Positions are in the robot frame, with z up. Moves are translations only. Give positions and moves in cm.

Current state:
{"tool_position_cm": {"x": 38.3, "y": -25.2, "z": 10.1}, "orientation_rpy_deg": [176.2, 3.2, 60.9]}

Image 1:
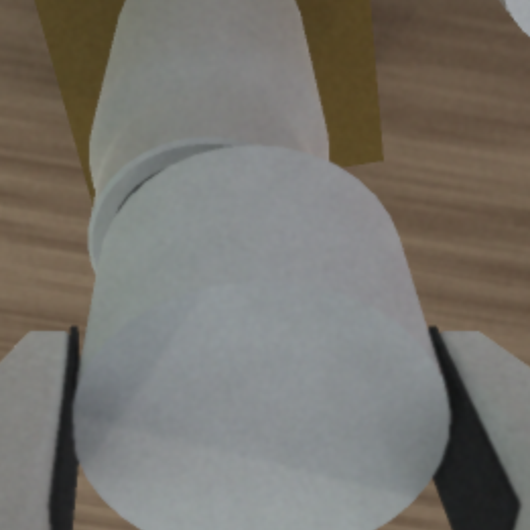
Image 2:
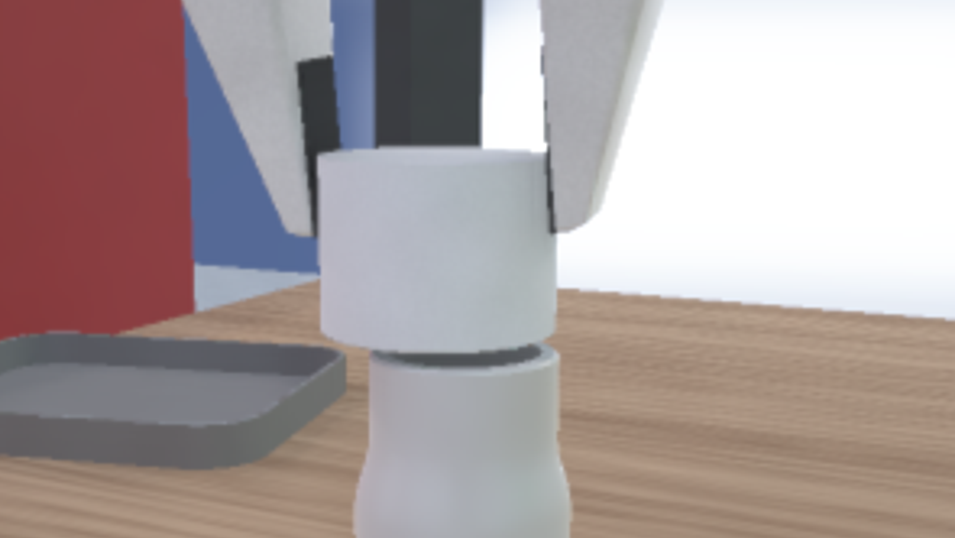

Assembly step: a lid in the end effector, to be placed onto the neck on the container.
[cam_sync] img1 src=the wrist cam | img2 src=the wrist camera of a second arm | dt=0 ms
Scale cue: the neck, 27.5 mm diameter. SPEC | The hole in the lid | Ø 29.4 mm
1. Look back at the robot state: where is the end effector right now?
{"x": 38.3, "y": -25.2, "z": 10.1}

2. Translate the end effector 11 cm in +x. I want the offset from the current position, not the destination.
{"x": 11.0, "y": 0.0, "z": 0.0}
